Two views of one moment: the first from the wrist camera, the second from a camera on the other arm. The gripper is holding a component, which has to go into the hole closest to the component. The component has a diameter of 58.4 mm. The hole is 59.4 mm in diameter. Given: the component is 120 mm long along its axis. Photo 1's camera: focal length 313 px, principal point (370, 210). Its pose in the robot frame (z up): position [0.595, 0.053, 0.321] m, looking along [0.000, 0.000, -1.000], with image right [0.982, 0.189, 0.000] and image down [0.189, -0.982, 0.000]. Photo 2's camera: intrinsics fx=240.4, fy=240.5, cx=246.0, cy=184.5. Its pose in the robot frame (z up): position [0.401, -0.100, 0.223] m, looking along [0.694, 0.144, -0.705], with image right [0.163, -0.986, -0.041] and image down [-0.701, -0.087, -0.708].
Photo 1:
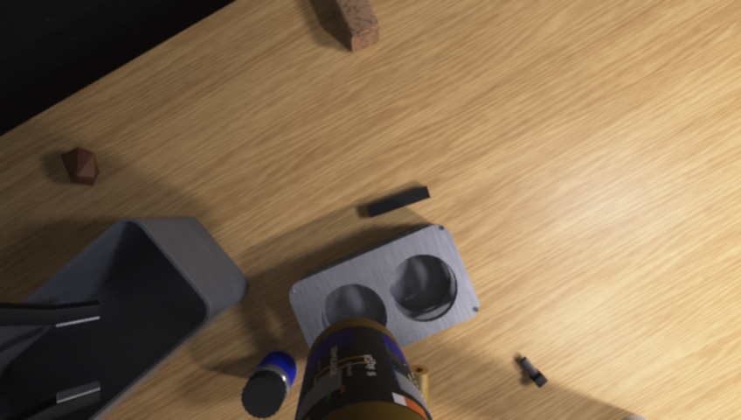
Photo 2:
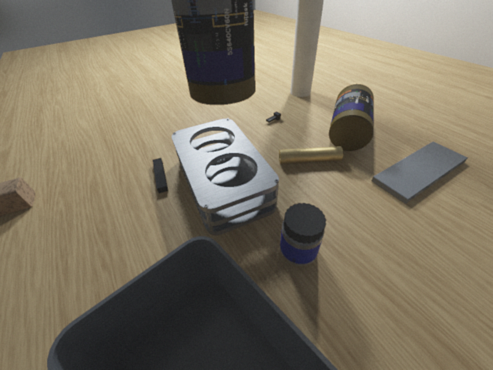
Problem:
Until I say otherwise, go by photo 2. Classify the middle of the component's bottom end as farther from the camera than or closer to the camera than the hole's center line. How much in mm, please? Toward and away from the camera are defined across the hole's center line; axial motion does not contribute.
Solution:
5.5 mm farther

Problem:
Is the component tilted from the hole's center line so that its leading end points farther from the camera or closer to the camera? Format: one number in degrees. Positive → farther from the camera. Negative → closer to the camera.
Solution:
-6
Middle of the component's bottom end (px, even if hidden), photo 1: (355, 364)
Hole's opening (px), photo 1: (353, 317)
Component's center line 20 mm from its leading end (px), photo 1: (357, 382)
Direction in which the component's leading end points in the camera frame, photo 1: [-0.10, 0.01, 0.99]
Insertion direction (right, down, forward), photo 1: [0.00, 0.00, 1.00]
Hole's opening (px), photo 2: (231, 168)
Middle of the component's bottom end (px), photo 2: (223, 93)
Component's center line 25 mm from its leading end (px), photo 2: (219, 63)
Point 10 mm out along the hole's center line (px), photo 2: (230, 161)
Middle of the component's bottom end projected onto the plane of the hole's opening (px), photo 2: (231, 165)
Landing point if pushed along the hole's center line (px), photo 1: (359, 317)
